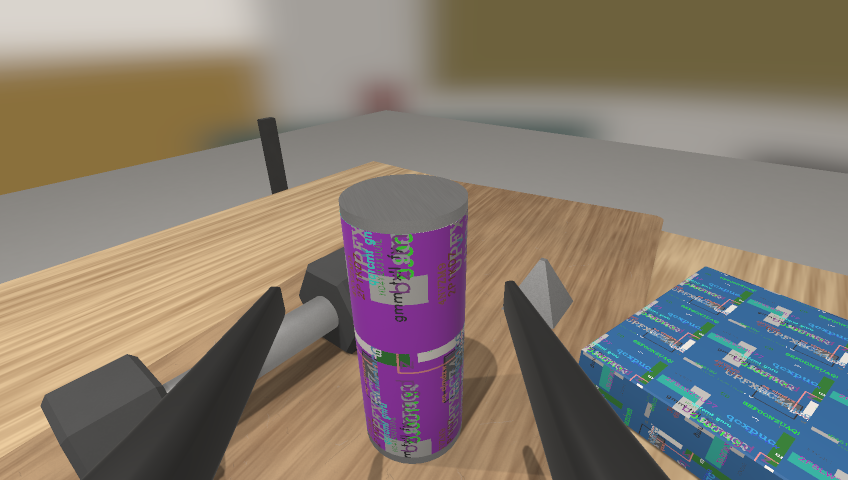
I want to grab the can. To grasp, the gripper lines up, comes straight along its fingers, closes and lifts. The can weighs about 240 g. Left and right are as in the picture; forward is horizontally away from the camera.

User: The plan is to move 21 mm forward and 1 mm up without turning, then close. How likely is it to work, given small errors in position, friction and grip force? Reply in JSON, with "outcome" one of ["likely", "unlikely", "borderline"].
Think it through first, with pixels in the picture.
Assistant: Open fingertips: [300, 263] and [494, 258]
Their height above the table: 121 mm
Way in: clear.
Between the pads: nothing. They close 6 mm short of it.
Answer: {"outcome": "unlikely"}

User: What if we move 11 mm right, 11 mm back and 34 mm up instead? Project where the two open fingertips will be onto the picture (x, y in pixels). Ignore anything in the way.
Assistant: [289, 213] and [562, 206]

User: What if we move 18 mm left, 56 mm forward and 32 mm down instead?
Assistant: [293, 287] and [441, 283]

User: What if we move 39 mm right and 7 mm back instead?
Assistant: [405, 312] and [638, 306]

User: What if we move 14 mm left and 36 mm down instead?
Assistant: [260, 383] and [456, 378]

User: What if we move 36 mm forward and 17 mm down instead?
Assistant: [317, 280] and [486, 276]

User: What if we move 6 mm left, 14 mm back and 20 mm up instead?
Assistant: [229, 268] and [494, 261]

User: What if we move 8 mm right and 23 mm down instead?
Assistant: [317, 354] and [522, 349]
